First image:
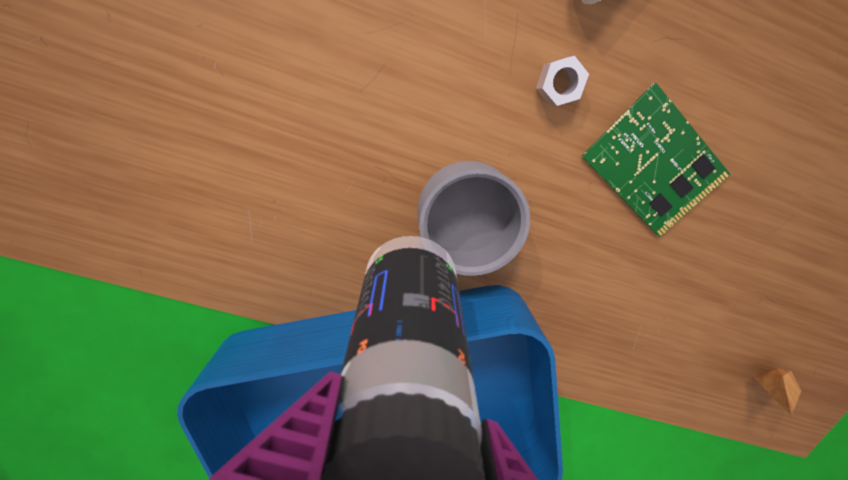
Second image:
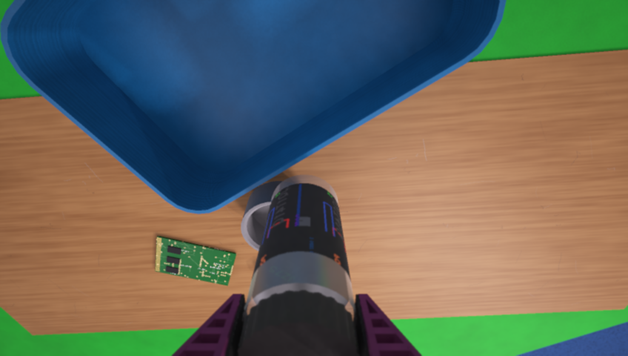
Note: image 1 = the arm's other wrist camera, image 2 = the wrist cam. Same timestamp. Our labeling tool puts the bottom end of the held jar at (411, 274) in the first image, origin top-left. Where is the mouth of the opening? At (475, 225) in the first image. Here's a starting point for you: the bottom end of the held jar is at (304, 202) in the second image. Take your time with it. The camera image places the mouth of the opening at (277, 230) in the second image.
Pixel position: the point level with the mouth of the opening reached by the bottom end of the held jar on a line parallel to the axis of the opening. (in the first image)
(410, 267)
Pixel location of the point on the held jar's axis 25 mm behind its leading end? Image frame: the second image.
(303, 225)
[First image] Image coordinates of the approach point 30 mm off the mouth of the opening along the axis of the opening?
(487, 247)
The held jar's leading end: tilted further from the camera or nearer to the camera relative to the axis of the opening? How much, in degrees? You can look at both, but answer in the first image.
5 degrees nearer
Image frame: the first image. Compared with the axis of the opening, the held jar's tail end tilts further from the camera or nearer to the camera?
Further
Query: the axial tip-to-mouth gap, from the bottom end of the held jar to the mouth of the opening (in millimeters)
8.4
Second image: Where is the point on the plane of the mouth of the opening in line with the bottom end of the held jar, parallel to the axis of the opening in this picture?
(304, 195)
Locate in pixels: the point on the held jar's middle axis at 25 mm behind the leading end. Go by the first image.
(409, 304)
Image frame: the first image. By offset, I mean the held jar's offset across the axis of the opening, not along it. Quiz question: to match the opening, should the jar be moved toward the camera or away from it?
Toward it
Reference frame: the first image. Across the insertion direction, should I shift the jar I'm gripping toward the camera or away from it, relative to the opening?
I should shift it toward the camera.
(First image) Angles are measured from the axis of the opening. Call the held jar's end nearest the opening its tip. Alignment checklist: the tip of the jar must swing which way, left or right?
left
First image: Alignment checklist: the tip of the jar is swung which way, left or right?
right
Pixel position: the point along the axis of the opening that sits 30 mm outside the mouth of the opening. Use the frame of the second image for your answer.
(273, 262)
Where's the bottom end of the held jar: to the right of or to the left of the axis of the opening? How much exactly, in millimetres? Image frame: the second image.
16.8 mm right
